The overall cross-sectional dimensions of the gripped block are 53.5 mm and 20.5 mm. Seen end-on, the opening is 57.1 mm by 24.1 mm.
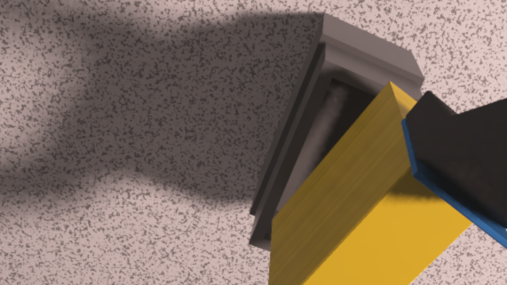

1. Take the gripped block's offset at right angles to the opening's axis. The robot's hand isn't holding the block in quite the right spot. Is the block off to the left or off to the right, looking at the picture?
It's off to the right.

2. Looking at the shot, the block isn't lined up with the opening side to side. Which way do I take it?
Left

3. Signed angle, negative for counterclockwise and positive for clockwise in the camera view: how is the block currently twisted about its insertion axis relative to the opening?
14.6°

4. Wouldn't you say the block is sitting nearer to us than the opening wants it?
Yes

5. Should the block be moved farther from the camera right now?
Yes

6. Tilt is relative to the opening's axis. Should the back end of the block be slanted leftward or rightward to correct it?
It should be slanted leftward.

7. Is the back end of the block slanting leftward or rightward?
It slants rightward.

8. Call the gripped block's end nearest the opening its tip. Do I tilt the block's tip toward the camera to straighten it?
No.

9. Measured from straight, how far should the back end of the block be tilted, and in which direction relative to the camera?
5.0°, toward the camera
